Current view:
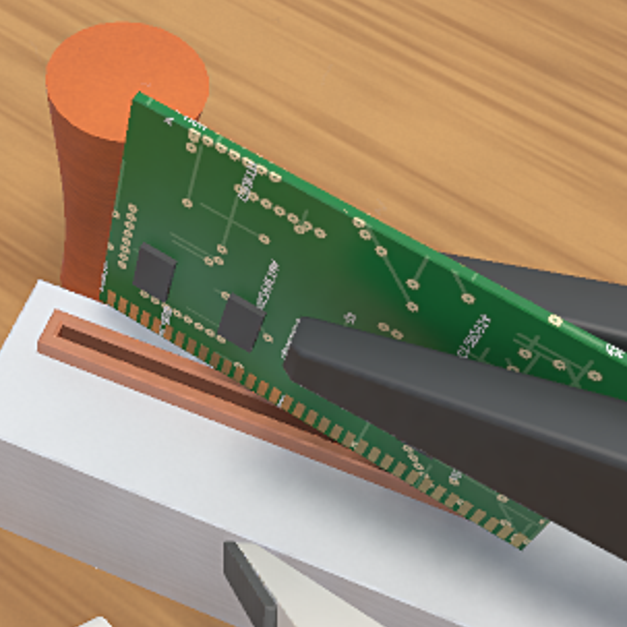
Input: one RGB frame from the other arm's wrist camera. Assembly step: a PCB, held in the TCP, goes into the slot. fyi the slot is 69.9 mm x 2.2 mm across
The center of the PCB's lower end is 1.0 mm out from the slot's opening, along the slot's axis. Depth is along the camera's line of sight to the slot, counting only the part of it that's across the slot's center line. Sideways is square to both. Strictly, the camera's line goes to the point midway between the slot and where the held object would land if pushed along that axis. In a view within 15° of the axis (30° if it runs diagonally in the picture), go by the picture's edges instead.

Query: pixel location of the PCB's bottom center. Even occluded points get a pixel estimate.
[302, 415]
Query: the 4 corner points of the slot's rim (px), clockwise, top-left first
[67, 324], [514, 495], [511, 508], [62, 335]
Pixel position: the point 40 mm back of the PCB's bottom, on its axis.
[382, 251]
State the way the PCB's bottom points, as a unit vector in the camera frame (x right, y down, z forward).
[-0.03, 0.49, 0.87]
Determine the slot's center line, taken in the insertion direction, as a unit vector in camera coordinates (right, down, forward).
[-0.02, 0.51, 0.86]
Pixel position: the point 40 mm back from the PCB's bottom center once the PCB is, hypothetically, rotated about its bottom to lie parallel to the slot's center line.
[375, 246]
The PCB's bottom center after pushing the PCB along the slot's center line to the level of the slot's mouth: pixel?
[300, 419]
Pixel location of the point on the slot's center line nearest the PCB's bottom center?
[282, 409]
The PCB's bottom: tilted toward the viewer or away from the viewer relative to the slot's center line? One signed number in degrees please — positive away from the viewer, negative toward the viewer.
1
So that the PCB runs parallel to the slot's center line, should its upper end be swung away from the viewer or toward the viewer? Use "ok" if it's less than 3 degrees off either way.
ok
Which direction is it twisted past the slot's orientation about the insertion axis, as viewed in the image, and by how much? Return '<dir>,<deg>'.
clockwise,11
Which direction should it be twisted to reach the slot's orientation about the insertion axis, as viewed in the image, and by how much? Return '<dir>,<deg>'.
counterclockwise,11
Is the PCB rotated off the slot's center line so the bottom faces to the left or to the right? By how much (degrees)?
Left, 1 degree
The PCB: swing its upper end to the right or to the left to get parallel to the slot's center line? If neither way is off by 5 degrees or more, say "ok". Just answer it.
ok
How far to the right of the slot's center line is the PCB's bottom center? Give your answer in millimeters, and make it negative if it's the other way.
3
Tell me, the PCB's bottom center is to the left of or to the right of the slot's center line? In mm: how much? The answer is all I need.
Right, 3 mm
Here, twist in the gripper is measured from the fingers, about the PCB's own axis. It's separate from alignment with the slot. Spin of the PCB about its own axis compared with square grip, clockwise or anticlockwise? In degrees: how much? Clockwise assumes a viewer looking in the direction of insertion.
Clockwise, 11 degrees
